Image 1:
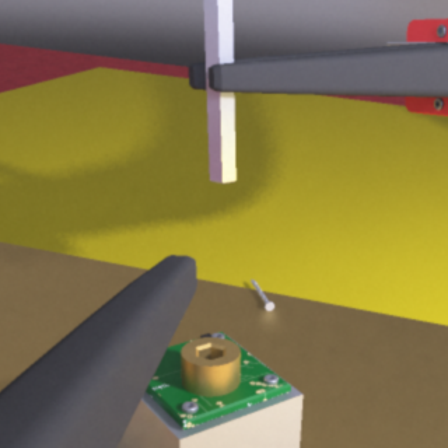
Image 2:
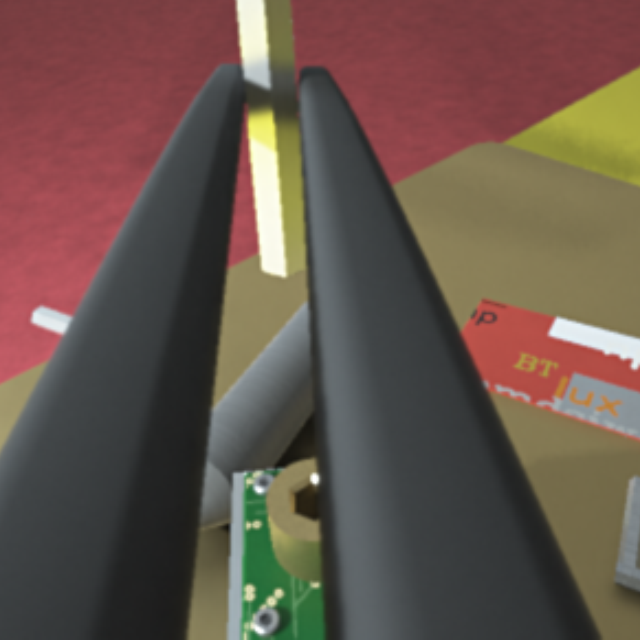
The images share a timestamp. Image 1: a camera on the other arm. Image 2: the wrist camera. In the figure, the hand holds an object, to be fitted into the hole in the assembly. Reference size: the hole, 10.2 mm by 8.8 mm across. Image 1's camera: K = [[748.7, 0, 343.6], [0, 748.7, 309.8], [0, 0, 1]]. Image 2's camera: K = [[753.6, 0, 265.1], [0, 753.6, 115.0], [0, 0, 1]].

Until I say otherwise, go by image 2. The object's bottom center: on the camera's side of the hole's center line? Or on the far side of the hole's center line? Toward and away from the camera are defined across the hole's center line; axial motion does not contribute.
Camera's side

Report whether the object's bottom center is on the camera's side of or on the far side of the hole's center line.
Camera's side

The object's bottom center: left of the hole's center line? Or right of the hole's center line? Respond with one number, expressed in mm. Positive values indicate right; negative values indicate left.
0.3

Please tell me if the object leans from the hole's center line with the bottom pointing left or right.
Left

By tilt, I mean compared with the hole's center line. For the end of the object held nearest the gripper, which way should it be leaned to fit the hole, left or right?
left

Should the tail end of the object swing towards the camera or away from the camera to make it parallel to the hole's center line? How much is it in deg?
Towards, 1°

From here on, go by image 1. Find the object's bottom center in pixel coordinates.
(222, 179)

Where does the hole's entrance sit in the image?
(211, 351)

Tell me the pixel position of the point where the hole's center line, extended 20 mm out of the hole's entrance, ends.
(211, 301)

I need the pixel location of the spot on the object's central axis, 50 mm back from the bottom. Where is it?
(218, 17)

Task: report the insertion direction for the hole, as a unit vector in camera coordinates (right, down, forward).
[-0.08, 0.89, 0.44]

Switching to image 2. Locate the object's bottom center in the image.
(285, 264)

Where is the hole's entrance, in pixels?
(314, 497)

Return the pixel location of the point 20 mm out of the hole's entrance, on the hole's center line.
(305, 427)

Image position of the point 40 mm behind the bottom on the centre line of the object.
(268, 55)

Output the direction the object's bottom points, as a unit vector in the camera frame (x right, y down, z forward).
[0.08, 0.93, 0.36]

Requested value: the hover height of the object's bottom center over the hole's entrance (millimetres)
63.4 mm

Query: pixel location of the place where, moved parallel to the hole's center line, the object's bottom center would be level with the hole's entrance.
(317, 515)

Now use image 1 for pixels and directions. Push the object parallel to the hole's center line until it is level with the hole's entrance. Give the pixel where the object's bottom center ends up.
(221, 347)

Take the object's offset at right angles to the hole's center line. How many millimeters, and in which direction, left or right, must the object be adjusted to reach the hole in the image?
3.7 mm, left

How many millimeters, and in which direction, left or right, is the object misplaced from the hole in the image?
3.7 mm, right
